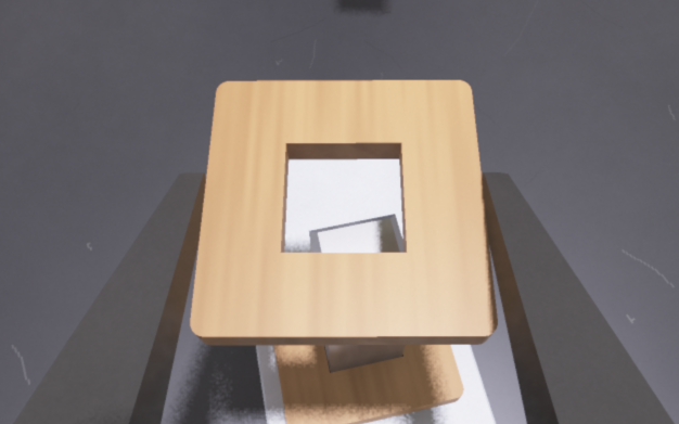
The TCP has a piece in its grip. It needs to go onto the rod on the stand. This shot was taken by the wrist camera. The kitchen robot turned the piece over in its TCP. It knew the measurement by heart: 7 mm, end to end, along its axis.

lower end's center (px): [344, 210]
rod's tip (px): [362, 259]
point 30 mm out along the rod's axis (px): [366, 201]
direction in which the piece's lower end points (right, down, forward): [0.01, 0.47, 0.88]
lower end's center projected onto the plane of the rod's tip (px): [344, 266]
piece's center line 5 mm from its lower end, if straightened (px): [344, 198]

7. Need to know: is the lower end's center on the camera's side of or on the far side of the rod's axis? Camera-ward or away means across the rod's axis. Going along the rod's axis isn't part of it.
camera's side

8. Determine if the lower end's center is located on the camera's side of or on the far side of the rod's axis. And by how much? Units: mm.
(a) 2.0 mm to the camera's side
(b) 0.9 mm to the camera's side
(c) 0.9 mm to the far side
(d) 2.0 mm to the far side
a

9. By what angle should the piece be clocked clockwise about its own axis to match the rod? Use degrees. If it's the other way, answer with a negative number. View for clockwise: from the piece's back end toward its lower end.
-12

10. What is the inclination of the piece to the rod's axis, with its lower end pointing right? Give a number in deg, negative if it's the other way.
0

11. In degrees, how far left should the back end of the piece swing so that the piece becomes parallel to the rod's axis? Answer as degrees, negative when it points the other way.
0

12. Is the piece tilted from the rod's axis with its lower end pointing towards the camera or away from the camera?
away

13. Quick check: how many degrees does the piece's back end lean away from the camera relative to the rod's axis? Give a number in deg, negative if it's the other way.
-4
